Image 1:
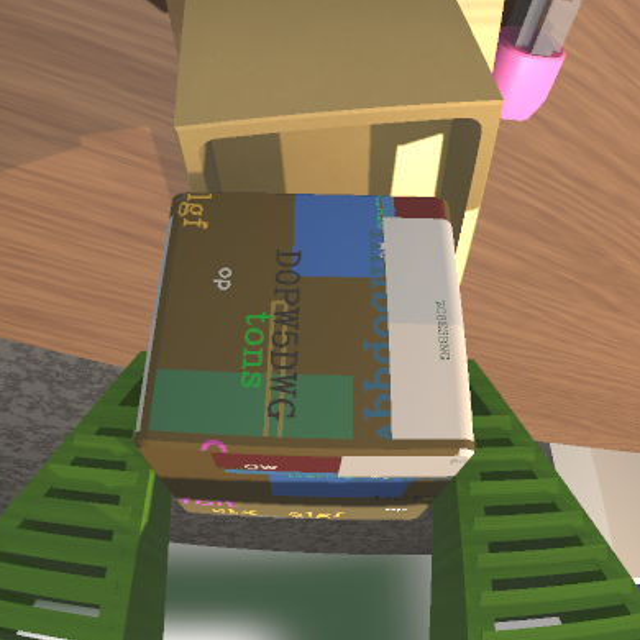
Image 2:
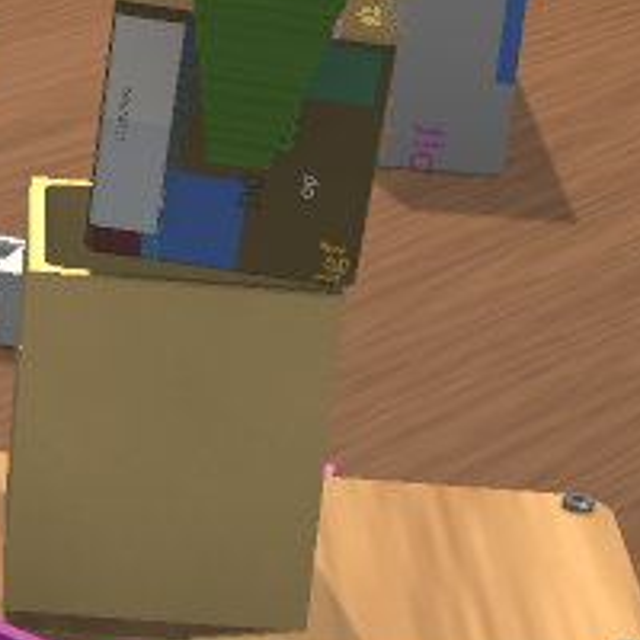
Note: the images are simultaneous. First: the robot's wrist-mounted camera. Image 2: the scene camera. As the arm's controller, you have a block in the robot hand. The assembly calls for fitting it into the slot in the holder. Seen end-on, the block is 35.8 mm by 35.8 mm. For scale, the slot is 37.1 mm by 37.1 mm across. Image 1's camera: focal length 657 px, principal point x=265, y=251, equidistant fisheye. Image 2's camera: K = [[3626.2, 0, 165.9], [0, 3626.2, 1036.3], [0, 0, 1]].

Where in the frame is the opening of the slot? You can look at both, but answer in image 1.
x=343, y=220
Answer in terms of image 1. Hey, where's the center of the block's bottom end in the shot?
x=309, y=267
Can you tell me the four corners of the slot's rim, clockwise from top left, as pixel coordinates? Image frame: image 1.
x=195, y=140, x=484, y=116, x=449, y=279, x=233, y=299
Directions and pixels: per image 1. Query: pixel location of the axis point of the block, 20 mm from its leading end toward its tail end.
x=305, y=394
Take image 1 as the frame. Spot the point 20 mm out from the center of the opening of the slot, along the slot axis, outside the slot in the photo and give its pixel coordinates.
x=360, y=340
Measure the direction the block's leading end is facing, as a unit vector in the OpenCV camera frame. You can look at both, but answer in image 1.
[0.06, -0.83, 0.56]
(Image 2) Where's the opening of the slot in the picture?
x=181, y=234
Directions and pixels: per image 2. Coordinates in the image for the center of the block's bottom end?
x=221, y=216
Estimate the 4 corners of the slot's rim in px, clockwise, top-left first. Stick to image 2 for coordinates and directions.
x=45, y=182, x=309, y=203, x=326, y=288, x=44, y=266
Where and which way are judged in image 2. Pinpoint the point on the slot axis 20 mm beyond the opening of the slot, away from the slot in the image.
x=195, y=87
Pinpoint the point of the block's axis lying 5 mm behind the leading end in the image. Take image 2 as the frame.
x=227, y=181
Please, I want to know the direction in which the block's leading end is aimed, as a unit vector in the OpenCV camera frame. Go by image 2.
[-0.13, 0.80, 0.58]
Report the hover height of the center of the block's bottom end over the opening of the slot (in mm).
5
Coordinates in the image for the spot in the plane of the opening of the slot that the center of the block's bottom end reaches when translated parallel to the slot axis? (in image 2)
x=218, y=249
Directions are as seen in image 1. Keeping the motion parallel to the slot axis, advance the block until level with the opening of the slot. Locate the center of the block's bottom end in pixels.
x=306, y=243
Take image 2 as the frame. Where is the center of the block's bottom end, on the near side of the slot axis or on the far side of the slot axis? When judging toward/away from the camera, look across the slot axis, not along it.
Near side
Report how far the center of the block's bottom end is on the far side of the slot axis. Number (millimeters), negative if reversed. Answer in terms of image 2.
-5
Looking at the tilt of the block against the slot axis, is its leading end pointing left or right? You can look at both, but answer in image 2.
Left
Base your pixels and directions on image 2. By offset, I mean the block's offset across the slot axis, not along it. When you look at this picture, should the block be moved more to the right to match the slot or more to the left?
left
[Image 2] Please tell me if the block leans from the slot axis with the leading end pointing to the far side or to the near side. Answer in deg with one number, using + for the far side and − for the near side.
+6
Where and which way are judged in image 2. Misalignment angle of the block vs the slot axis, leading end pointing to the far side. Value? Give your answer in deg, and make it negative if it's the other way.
+6
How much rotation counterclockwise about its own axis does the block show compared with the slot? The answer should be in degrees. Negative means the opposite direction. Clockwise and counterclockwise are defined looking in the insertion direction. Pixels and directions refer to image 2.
-3
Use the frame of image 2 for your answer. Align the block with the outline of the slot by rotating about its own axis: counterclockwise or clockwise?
Counterclockwise
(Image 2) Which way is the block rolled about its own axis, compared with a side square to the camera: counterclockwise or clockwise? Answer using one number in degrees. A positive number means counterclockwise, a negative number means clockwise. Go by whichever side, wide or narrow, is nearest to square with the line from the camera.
+2
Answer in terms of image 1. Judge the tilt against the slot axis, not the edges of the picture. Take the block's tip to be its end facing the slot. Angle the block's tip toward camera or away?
away
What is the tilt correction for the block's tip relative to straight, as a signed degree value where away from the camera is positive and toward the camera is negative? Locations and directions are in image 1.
+2°
